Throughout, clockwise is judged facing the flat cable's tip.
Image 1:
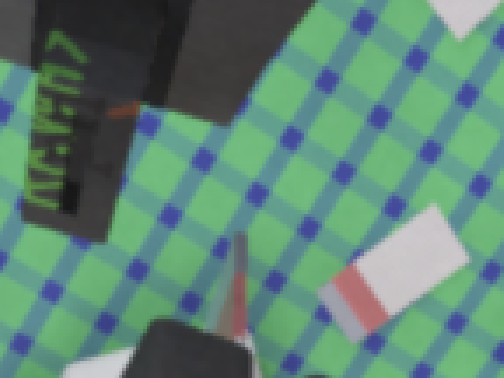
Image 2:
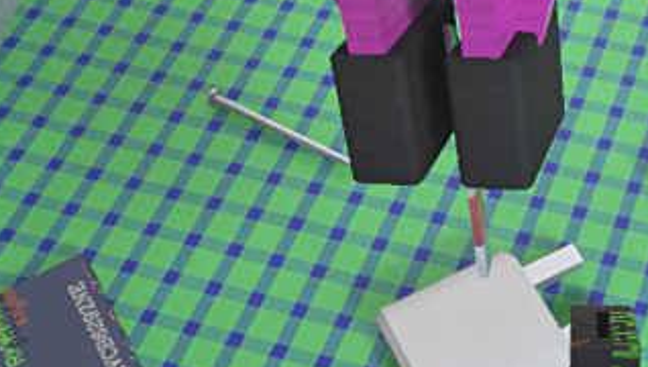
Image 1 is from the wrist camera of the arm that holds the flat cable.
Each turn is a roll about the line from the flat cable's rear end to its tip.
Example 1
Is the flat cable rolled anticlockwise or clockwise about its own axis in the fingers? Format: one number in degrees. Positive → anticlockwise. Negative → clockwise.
-14
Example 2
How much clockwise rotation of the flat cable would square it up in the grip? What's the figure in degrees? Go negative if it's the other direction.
-14
